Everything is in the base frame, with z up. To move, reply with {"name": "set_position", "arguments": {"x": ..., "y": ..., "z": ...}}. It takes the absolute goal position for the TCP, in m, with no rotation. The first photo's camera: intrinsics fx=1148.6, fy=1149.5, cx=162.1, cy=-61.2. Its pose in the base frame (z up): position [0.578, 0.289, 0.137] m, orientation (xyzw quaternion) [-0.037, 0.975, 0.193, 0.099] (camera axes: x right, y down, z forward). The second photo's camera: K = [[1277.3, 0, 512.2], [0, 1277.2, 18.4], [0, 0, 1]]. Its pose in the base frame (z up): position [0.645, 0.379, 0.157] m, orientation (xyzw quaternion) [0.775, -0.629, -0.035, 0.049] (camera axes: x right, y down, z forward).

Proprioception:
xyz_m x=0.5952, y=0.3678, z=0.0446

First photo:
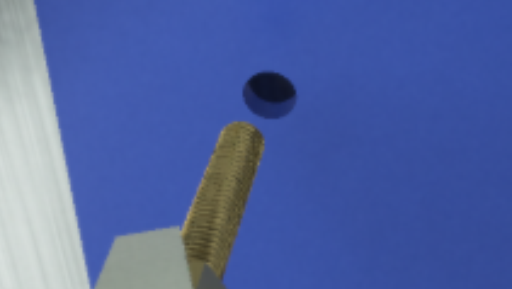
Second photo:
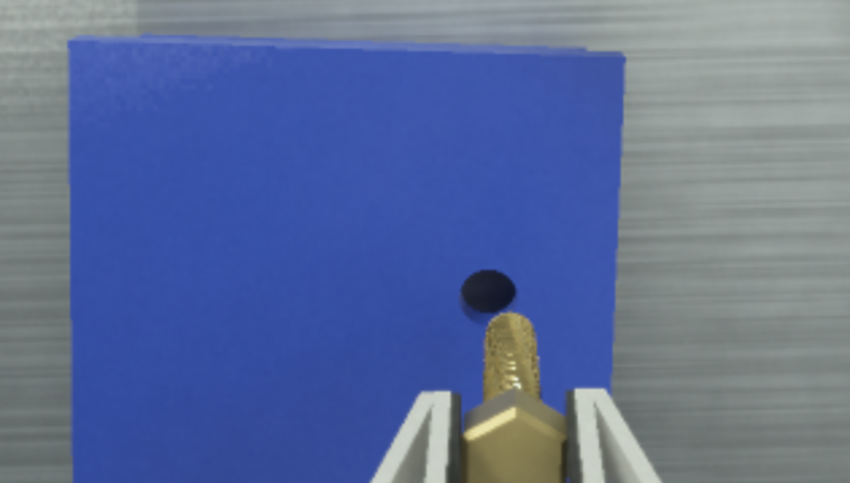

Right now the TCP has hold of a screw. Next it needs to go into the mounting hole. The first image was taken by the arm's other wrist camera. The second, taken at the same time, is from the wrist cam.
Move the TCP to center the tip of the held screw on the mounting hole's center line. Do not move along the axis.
{"name": "set_position", "arguments": {"x": 0.5936, "y": 0.3702, "z": 0.0446}}
